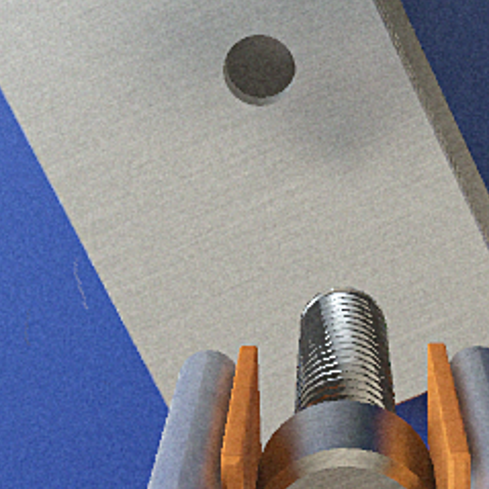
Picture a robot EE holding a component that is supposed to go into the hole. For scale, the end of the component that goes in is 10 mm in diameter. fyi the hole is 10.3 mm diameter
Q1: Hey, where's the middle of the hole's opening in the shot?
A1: [259, 70]
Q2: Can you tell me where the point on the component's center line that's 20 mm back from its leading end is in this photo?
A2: [344, 412]
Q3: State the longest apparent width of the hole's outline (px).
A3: 73
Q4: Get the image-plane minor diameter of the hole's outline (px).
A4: 71
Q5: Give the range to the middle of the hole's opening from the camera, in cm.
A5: 17.4 cm
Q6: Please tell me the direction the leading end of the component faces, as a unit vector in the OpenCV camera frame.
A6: [0.04, -0.22, 0.98]
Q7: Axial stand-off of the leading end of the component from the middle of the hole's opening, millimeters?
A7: Hard to tell from nearly end-on: roughly 29 to 48 mm. A side view would help.
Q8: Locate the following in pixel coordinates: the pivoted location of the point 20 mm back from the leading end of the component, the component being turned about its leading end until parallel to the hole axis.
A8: [345, 408]
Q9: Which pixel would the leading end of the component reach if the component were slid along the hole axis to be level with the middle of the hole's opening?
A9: [340, 214]
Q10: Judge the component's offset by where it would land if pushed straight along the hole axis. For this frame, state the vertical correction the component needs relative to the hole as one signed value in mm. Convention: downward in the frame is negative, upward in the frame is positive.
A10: +21 mm
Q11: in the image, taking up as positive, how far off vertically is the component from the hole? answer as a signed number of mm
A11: -21 mm
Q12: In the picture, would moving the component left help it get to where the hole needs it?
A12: Yes
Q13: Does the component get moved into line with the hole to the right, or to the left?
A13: left
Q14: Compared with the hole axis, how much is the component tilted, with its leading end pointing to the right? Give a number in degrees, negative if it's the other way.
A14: 0
